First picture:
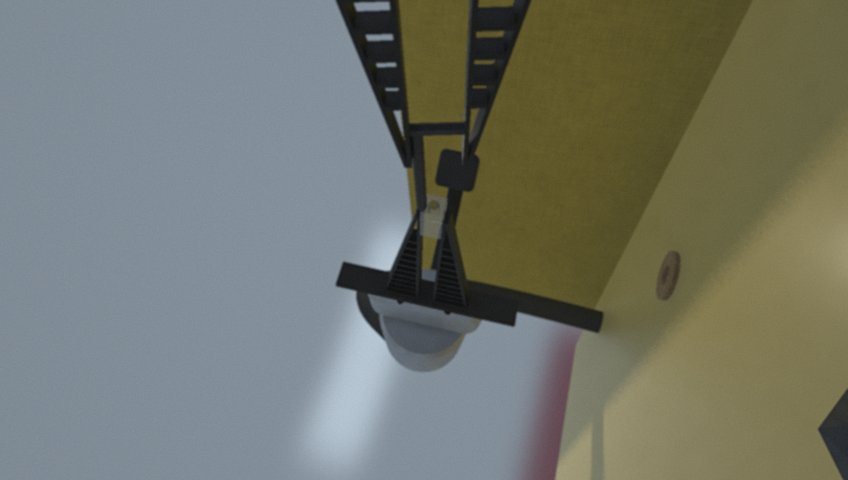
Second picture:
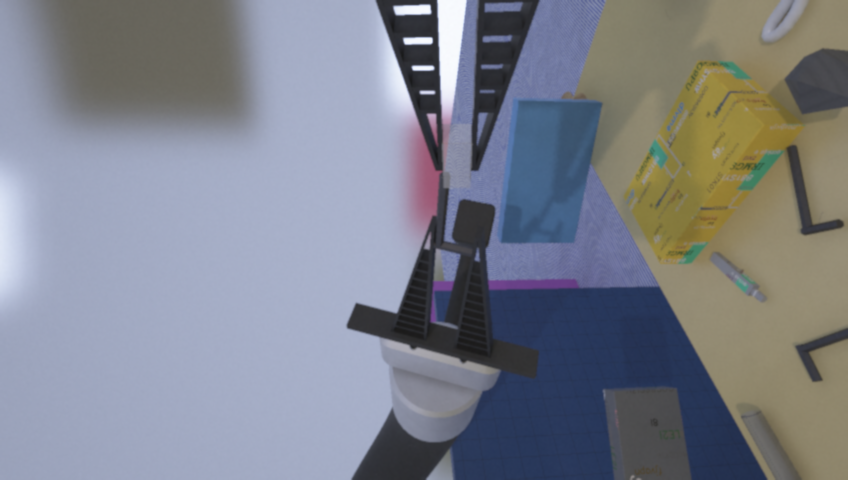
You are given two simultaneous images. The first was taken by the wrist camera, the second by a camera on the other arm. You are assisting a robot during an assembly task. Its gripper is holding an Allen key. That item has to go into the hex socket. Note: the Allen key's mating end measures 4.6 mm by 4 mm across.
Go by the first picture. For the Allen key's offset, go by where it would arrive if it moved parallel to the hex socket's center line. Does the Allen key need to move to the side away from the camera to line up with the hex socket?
Yes
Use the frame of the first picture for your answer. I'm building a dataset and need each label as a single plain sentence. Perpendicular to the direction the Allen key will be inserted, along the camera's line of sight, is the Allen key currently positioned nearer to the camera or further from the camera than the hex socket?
It is positioned nearer to the camera.
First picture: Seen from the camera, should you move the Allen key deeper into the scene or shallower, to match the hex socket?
Deeper
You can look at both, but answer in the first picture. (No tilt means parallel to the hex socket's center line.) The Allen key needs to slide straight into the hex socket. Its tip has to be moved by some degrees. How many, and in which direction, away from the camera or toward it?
6 degrees, away from the camera.
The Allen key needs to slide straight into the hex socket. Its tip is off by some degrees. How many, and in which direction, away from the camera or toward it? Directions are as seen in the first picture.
6 degrees, toward the camera.
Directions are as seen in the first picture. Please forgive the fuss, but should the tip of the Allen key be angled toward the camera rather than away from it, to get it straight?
No
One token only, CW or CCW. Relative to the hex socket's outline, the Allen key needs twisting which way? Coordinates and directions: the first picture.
CW
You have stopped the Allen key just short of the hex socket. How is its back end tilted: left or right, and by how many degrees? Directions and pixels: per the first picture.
Left, 4°
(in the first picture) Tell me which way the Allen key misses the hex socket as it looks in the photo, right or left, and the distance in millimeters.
Left, 5.2 millimeters
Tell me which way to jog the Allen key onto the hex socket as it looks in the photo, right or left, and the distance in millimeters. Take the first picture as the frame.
Right, 5.2 millimeters
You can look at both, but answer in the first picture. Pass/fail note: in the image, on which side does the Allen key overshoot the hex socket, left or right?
Left
